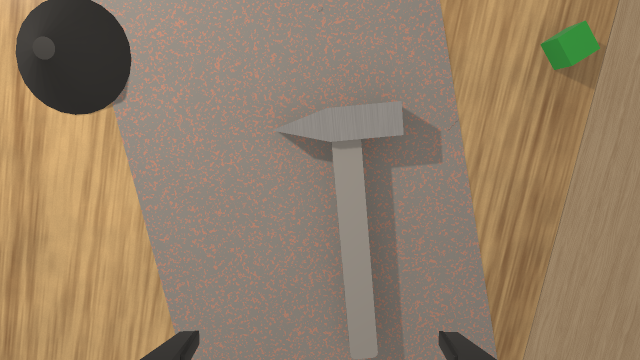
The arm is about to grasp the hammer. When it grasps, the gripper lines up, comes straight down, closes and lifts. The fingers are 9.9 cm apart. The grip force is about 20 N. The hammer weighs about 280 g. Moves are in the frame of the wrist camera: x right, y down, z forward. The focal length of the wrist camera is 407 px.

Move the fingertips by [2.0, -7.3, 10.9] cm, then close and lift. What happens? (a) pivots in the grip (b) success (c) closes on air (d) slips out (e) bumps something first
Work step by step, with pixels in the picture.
Open fingertips: [276, 168] and [421, 168]
Their height above the table: 1.1 cm
Way in: clear.
The fingers overlap it by 0.6 cm from their tips.
Width at the pads: 1.9 cm
Once gripped, the pads press on it about 5° from head-on.
Weight: about 280 g
Center of mass: [349, 137], 2.1 cm horizontally from the middle of where it's gripped
The pads can hold that.
Answer: b

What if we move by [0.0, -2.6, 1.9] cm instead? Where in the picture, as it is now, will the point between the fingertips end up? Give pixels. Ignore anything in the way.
[319, 264]

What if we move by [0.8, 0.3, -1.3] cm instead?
[339, 358]
